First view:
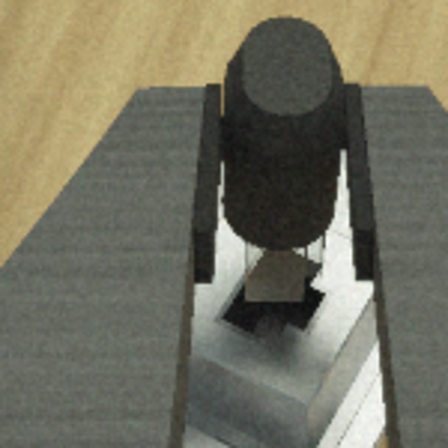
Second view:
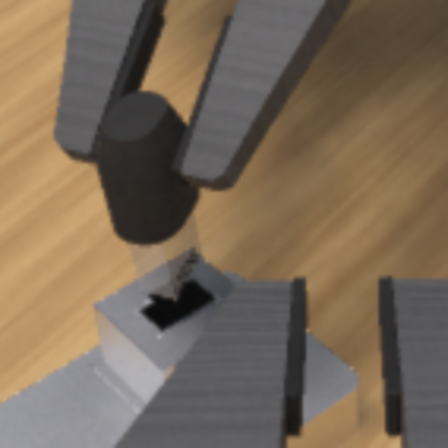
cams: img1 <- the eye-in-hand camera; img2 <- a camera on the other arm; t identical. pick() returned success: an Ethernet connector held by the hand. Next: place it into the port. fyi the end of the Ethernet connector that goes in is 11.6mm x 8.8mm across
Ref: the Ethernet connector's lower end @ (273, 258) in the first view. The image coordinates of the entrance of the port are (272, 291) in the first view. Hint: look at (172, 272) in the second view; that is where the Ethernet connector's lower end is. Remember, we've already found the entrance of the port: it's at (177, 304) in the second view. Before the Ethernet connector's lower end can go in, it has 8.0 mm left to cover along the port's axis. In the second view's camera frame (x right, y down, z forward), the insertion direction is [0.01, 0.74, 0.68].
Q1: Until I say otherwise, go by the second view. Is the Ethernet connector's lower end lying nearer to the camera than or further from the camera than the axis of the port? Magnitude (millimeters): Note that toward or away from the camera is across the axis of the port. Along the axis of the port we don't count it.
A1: 0.1 mm further
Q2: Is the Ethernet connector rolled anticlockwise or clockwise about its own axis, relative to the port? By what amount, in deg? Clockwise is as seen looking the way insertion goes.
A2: 29 degrees anticlockwise
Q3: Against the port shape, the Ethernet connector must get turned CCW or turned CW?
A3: CW
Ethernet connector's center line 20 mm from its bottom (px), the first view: (280, 157)
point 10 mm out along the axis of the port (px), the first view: (271, 249)
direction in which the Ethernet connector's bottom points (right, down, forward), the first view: [-0.05, 0.65, 0.76]
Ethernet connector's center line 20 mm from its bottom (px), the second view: (152, 189)
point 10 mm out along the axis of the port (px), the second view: (171, 265)
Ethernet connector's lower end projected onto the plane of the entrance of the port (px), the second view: (177, 304)
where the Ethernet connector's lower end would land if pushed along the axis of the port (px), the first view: (274, 292)
